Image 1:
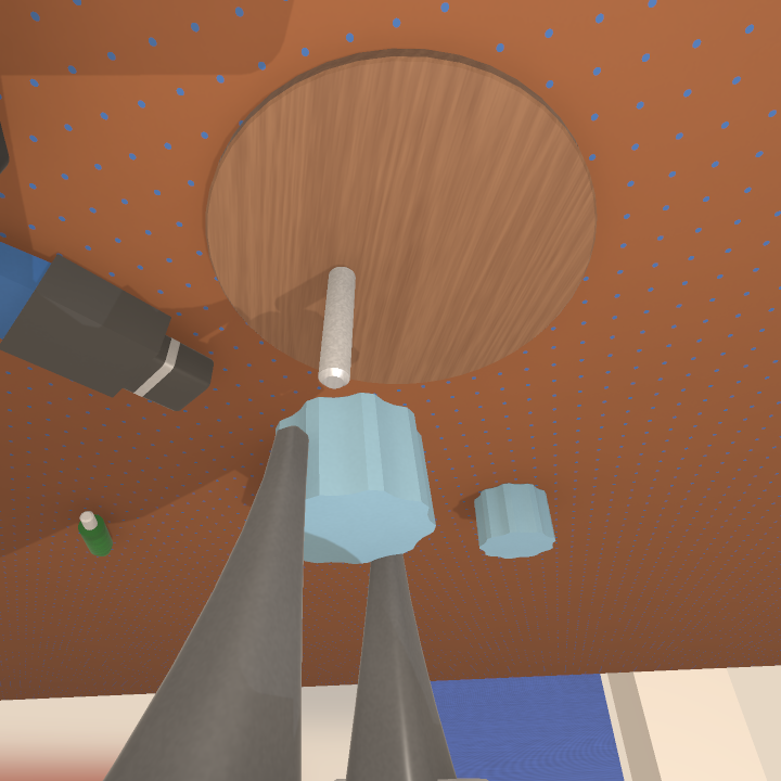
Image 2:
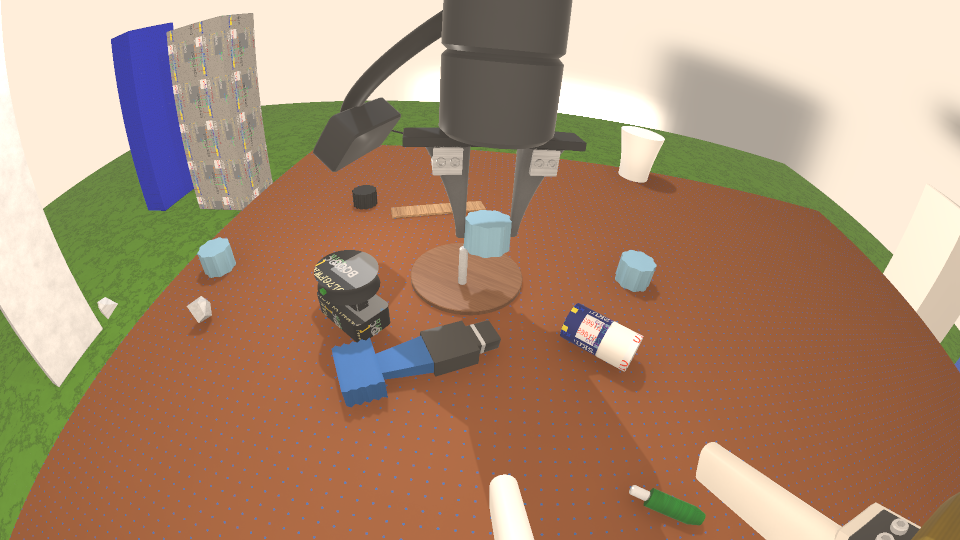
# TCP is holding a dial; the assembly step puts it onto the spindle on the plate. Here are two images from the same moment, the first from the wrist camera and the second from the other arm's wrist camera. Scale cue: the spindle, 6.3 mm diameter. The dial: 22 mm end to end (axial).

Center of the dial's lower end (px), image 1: (348, 438)
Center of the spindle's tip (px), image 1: (333, 382)
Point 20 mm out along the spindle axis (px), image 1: (326, 472)
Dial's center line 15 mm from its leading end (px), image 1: (351, 500)
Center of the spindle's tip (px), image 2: (464, 247)
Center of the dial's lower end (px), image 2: (486, 247)
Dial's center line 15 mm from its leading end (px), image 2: (487, 227)
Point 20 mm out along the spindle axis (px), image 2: (465, 222)
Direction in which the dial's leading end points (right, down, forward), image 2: [-0.05, 0.86, 0.51]
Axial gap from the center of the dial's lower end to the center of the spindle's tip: 3.1 mm
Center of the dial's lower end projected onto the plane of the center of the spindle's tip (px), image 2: (486, 250)
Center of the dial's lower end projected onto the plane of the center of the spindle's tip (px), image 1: (349, 426)
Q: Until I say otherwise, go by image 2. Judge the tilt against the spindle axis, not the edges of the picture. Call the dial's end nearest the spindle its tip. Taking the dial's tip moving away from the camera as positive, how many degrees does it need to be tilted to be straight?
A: 6°
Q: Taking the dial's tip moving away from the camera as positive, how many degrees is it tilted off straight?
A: -6°
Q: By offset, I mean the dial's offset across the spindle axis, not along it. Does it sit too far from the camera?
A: No.
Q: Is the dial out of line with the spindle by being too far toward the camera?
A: Yes
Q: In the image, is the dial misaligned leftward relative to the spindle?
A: No
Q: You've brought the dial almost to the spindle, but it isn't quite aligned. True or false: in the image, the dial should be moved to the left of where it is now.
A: True
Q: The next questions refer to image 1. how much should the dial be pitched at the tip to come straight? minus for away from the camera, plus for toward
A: +4°
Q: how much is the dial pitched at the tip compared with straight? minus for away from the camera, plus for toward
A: -4°
